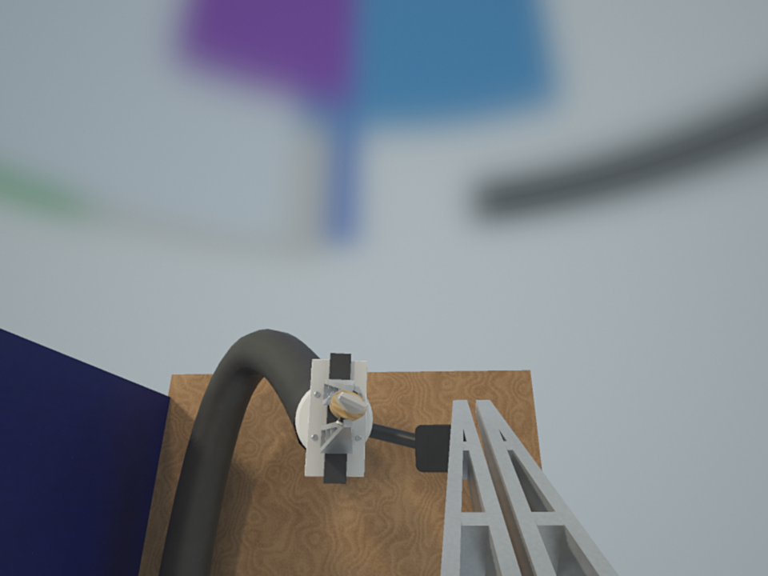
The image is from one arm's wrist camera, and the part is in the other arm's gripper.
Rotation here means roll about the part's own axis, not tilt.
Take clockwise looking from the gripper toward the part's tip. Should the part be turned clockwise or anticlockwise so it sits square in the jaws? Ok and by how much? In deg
23° clockwise
